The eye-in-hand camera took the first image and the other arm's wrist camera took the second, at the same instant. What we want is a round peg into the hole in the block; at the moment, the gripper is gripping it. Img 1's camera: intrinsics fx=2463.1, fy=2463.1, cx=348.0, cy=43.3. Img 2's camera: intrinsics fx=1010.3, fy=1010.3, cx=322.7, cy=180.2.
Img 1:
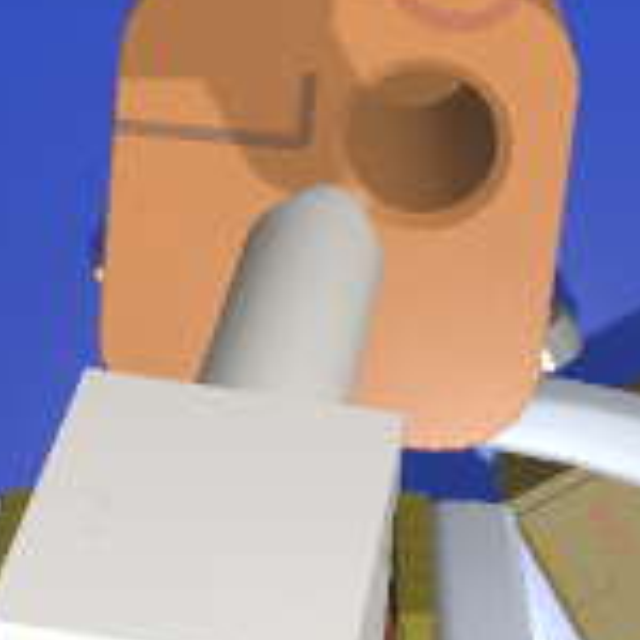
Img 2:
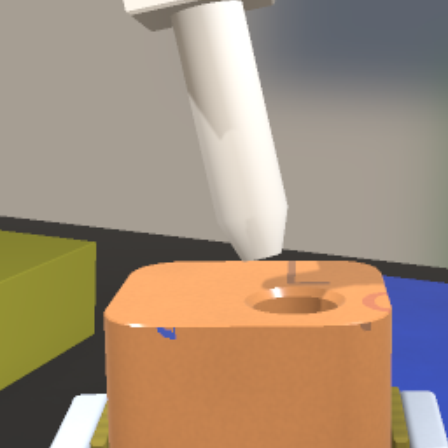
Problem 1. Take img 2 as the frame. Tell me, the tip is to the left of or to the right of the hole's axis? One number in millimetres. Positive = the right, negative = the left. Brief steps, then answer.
Tip at x=262, y=256, hole at x=295, y=299
Gap along the axis ≈ 4.6 mm
Pushed straight in, it lands at x=262, y=287
Its miss has a component of 32.6 px to the left
Scale that way ≈ 7.02 px/mm
Offset = 32.6 / 7.02 = 4.6 mm
=> -4.6
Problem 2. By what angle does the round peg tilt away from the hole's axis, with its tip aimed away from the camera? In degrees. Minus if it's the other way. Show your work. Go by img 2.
If it were straight, the round peg would be seen about 77° from end-on
It's seen about 85° from end-on
Its rear end leans 85 - 77 = 8° further from the camera, so its tip points nearer to the camera
=> -8
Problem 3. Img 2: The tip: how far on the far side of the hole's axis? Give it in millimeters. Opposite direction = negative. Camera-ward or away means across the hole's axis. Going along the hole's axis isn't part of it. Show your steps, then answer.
Img 2: tip at x=262, y=256, hole at x=295, y=299
Img 1: tip at x=326, y=216, hole at x=422, y=145
Let g be the gap along the axis, d the offset away from img 2's camera, and s the offset to the right in img 2
s ≈ -4.6 mm
In img 2 it looks 6.3 mm out along the axis: 0.96 g + 0.27 d = 6.3
In img 1 it looks -7.7 mm across the axis (right is positive): -0.99 d + 0.16 s = -7.7
Solving: g = 4.6 mm, d = 7.0 mm
=> 7.0
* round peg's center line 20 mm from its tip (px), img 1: x=282, y=365
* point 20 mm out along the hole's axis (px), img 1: x=429, y=235
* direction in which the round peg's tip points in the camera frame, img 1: [0.14, -0.46, 0.88]
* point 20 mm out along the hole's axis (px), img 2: x=293, y=157
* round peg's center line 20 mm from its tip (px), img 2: x=231, y=122
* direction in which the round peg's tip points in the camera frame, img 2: [0.22, 0.98, 0.03]
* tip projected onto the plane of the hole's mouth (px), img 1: x=327, y=195
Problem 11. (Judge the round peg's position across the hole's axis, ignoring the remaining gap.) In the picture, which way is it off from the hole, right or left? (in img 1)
left
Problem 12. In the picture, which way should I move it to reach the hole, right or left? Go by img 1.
right
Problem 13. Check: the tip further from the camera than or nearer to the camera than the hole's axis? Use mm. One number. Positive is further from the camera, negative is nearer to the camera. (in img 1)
4.0
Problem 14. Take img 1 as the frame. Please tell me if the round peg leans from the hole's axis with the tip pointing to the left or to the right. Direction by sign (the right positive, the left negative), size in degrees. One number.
8
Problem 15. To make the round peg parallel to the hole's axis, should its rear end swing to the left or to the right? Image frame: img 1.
right
